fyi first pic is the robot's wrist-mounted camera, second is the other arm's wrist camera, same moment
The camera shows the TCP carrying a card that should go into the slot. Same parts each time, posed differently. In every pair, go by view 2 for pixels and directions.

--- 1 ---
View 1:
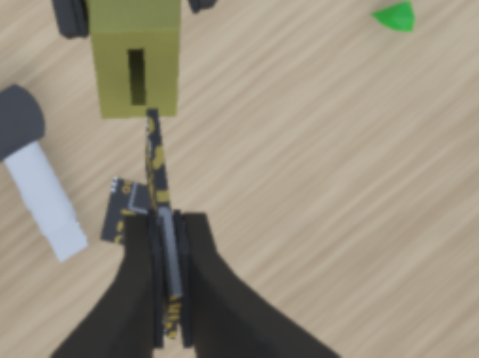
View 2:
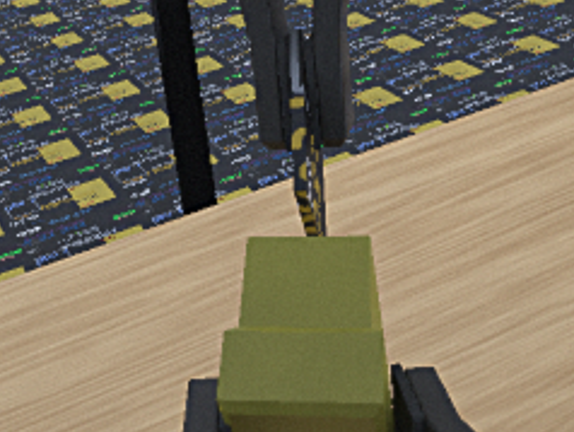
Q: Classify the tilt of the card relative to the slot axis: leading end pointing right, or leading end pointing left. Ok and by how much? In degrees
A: right, 4.3°
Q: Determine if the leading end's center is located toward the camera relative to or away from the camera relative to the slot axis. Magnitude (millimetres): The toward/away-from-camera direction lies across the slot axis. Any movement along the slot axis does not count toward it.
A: toward, 0.3 mm
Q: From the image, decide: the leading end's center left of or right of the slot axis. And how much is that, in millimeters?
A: left, 2.2 mm

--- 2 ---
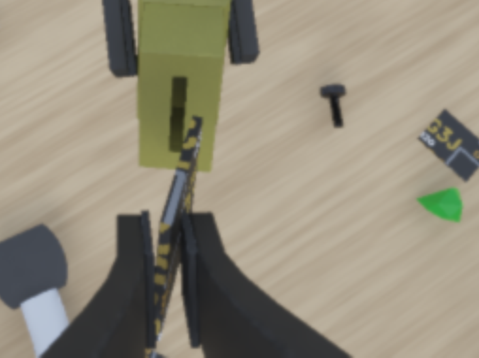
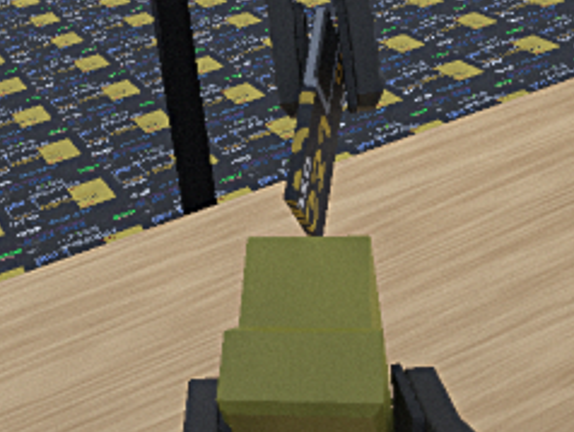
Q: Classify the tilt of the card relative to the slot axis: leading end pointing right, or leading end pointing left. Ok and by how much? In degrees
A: left, 6.3°
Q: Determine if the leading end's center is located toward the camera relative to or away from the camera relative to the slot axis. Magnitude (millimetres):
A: toward, 1.1 mm
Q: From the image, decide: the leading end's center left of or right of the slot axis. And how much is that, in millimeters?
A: left, 3.5 mm

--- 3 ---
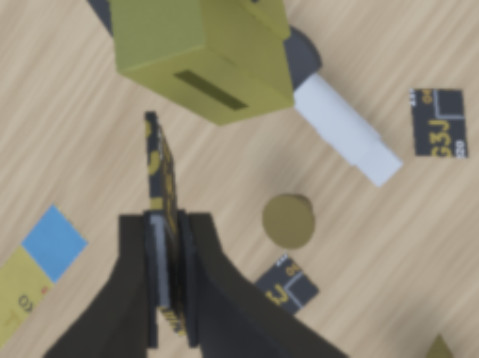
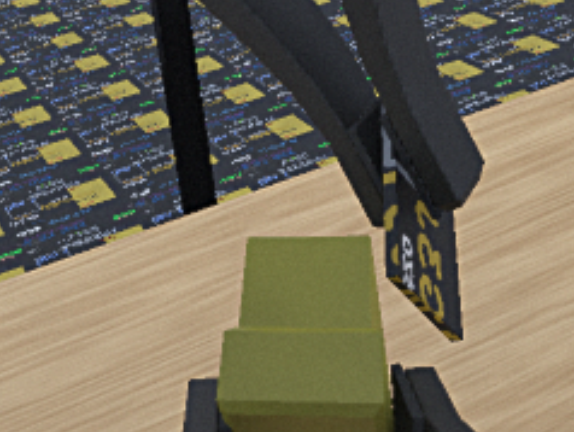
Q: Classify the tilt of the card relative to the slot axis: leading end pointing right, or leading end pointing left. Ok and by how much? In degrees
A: right, 0.6°
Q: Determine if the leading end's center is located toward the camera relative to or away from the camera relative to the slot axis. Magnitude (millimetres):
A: away, 4.9 mm
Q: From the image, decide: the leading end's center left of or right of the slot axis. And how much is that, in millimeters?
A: right, 15.2 mm

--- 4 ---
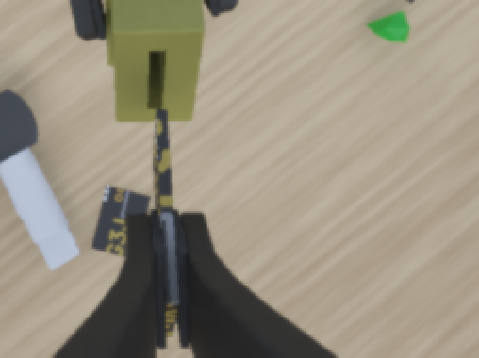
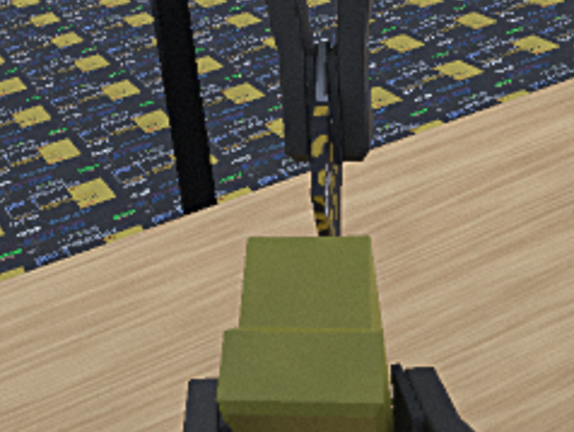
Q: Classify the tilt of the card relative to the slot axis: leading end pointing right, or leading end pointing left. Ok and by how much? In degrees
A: 0.0°
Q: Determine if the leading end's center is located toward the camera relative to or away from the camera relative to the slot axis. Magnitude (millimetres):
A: 0.0 mm
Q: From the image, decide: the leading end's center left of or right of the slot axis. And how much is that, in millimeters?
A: 0.0 mm
